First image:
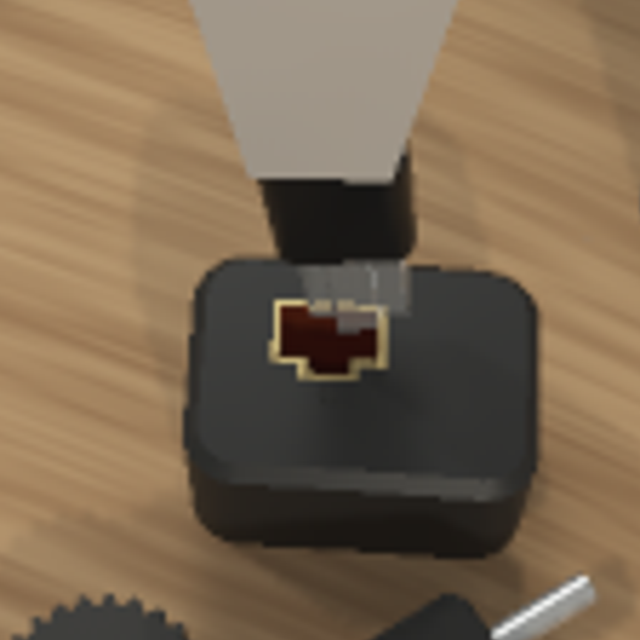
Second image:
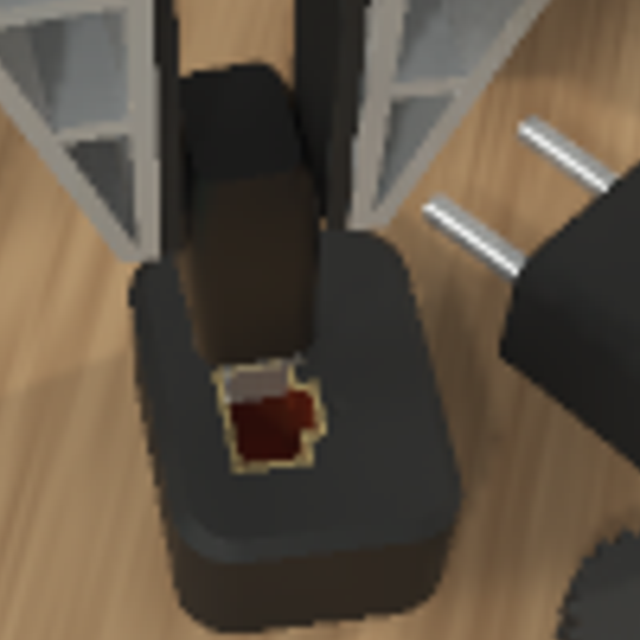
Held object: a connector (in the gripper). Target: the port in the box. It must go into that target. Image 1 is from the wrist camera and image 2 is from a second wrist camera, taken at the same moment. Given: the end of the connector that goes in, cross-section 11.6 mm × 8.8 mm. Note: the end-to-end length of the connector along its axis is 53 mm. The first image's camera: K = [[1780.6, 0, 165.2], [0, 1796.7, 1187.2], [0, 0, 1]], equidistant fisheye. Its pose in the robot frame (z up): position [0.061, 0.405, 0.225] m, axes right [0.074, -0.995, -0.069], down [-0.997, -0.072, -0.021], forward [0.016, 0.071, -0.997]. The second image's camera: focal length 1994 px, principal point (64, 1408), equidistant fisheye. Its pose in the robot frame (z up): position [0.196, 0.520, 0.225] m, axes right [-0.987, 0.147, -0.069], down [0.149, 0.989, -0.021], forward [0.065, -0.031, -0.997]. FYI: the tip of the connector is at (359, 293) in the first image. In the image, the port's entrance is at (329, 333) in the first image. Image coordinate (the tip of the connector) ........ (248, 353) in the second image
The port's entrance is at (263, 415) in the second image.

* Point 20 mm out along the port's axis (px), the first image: (332, 252)
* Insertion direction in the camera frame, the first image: [0.07, 0.02, 1.00]
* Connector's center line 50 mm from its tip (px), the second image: (238, 135)
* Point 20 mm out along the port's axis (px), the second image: (267, 324)
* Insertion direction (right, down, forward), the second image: [0.07, 0.02, 1.00]
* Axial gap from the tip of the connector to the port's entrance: 8.7 mm
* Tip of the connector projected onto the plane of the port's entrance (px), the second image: (247, 392)
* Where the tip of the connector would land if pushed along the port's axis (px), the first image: (357, 326)
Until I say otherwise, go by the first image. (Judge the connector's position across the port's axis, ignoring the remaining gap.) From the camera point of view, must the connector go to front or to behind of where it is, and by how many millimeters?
To front, 1.2 mm
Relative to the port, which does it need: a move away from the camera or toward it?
toward
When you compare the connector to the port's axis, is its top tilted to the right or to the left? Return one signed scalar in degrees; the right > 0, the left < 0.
-8
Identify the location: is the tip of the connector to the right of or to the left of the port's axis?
Right
